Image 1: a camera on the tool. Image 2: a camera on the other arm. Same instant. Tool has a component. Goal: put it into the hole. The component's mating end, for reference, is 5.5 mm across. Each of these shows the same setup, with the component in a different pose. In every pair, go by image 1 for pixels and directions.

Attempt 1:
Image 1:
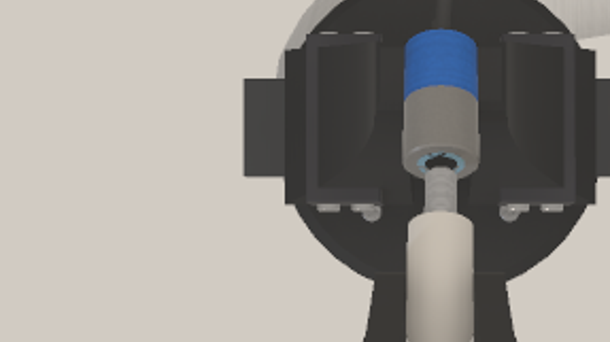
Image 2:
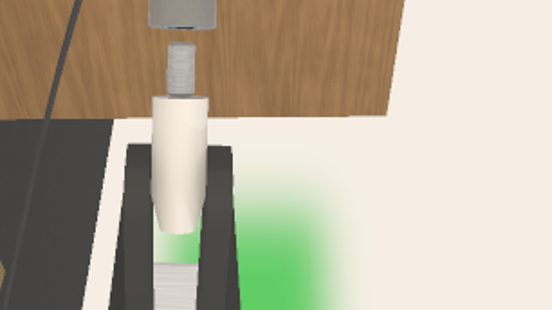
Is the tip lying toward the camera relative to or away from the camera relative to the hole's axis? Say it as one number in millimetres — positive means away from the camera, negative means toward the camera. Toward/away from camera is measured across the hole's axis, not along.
-2.0
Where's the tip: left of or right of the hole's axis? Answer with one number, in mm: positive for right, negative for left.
0.0
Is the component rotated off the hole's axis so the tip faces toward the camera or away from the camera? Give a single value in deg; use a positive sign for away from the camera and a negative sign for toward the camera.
3
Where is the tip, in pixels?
(440, 172)
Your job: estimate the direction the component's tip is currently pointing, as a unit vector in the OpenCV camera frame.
[0.01, -0.89, 0.46]

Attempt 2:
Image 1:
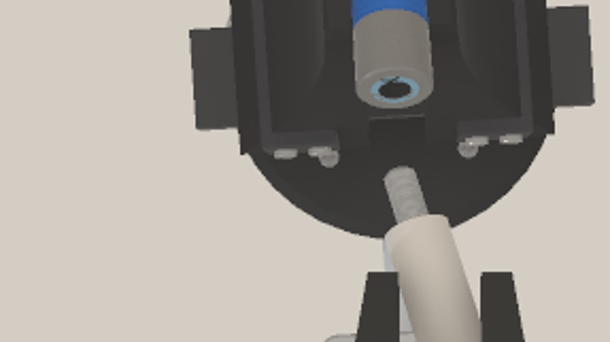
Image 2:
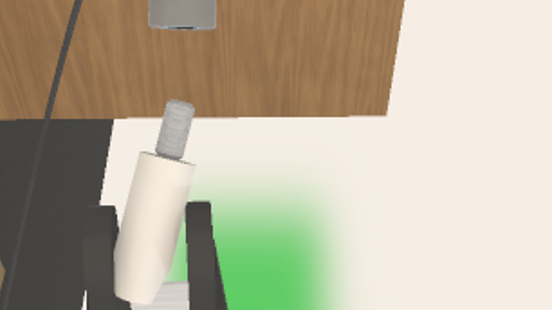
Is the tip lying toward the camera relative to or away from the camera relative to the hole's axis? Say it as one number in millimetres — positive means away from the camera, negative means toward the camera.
2.9
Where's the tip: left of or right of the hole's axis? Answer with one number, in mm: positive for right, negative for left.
-0.4
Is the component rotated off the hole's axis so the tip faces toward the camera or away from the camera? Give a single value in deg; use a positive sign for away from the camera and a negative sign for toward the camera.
-3
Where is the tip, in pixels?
(398, 171)
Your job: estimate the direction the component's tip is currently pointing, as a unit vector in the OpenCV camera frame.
[-0.29, -0.90, 0.32]

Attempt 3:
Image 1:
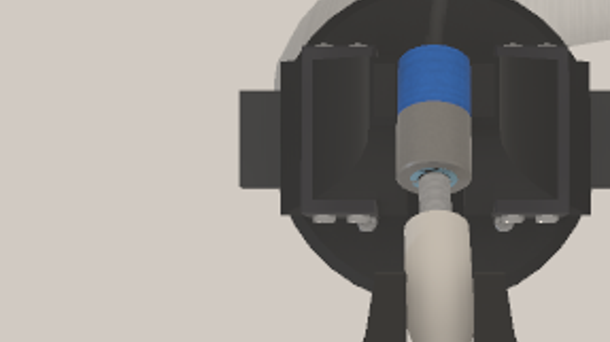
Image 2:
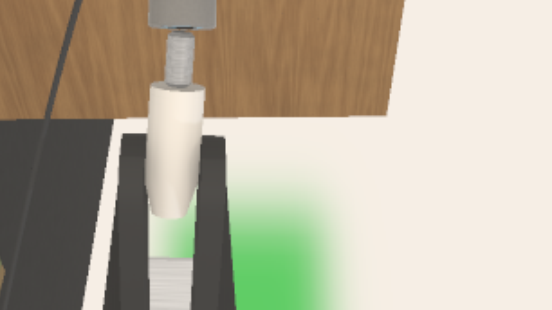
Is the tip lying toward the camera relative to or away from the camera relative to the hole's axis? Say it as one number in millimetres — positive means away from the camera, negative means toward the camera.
-1.5
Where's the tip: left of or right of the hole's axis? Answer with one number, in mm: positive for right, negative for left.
0.0
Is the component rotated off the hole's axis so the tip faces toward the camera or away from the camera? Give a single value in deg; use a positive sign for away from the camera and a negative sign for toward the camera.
10
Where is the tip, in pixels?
(434, 178)
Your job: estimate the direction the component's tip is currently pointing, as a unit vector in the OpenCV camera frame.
[-0.04, -0.82, 0.57]

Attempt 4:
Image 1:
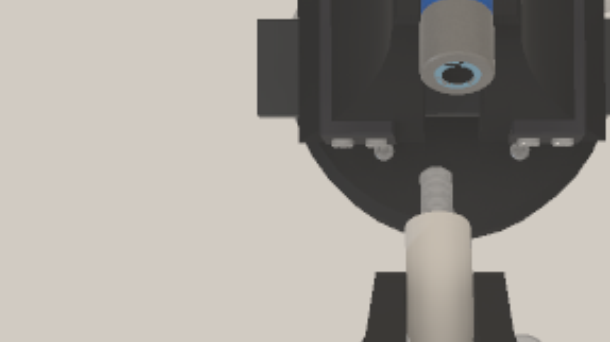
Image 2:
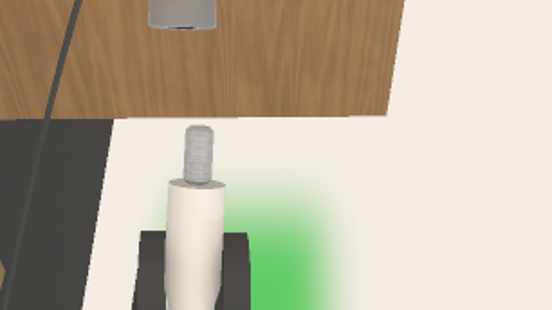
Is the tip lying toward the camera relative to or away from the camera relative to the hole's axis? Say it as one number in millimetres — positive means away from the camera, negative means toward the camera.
1.4
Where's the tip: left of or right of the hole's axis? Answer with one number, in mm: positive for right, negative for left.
-4.0
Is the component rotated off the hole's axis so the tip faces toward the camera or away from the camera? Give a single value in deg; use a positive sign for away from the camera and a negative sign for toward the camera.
2
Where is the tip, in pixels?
(435, 172)
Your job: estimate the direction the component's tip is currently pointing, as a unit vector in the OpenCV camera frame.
[-0.03, -0.89, 0.46]

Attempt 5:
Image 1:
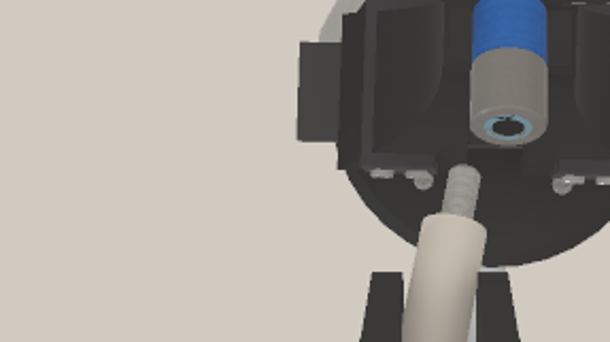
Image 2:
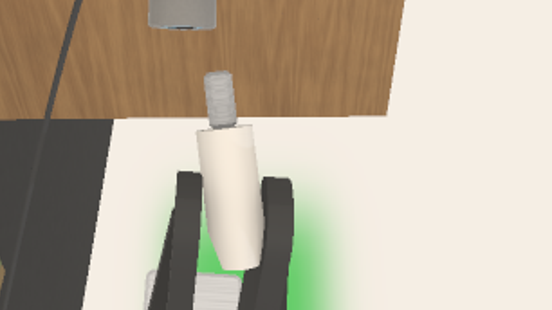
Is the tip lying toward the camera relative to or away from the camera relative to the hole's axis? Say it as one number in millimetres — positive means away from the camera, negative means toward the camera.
0.0
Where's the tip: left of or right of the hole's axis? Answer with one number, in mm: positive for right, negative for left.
-7.1
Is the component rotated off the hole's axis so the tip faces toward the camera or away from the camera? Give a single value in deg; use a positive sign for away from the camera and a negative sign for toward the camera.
-2
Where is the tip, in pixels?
(465, 169)
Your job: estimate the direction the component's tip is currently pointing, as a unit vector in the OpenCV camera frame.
[0.18, -0.91, 0.36]
